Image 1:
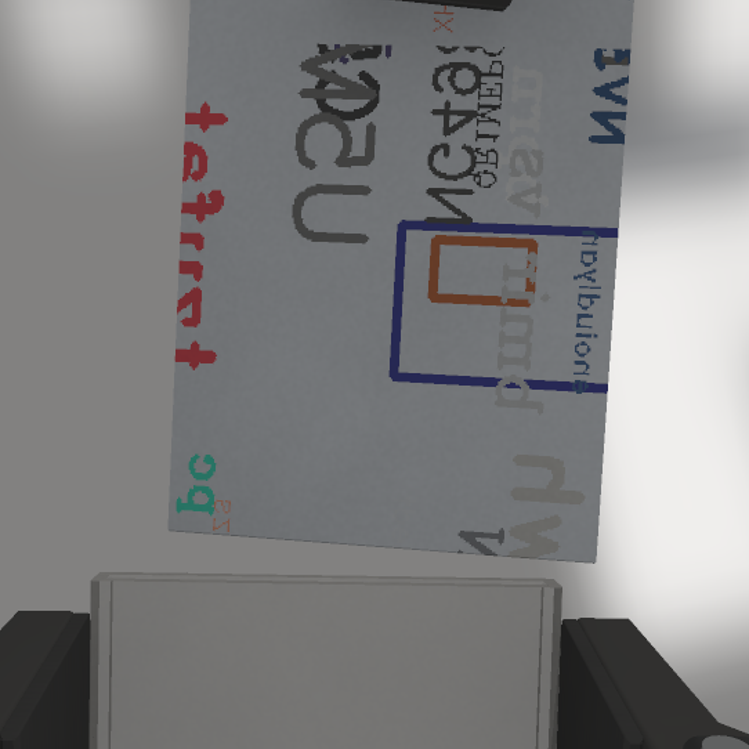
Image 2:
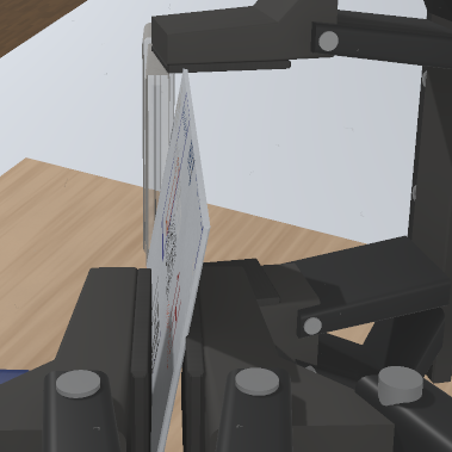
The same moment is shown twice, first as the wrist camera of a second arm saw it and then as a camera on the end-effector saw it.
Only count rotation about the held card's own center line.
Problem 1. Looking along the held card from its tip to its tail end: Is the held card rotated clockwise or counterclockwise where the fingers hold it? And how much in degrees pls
counterclockwise, 10°
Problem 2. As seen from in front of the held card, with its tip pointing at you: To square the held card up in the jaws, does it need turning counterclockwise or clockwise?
clockwise
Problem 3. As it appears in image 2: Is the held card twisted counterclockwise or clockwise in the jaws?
clockwise
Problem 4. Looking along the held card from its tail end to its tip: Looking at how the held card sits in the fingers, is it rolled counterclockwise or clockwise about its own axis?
clockwise
